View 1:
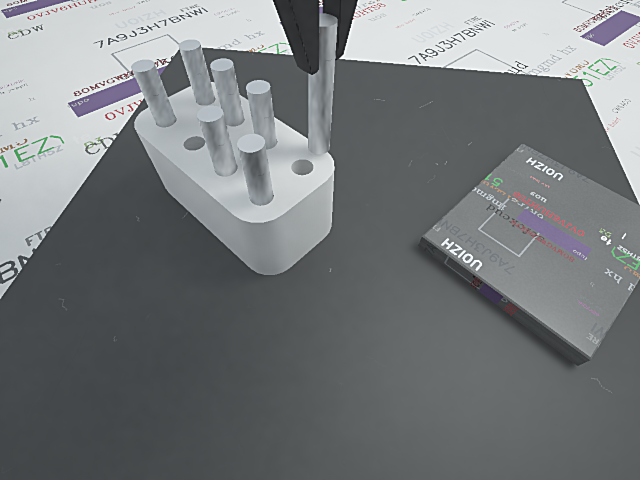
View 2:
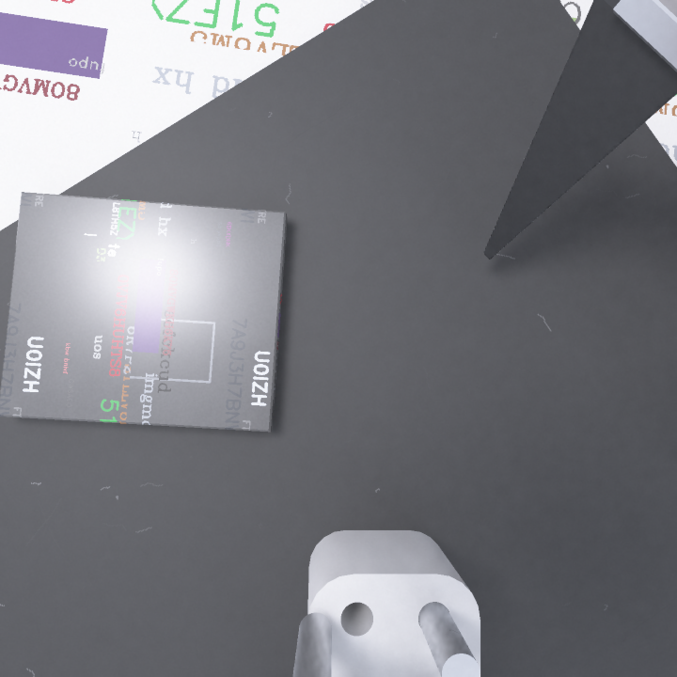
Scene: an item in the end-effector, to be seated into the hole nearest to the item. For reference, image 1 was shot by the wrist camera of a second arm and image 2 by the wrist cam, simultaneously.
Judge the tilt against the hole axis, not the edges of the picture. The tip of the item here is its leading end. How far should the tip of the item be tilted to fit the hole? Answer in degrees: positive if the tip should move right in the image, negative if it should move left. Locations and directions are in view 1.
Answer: +1.5°
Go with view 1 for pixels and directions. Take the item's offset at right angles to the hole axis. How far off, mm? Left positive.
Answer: -6.2 mm
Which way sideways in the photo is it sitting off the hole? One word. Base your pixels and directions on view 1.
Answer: right
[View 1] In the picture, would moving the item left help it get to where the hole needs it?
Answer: Yes
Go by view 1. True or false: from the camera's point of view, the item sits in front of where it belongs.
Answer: False
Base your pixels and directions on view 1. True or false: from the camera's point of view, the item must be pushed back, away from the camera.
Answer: False
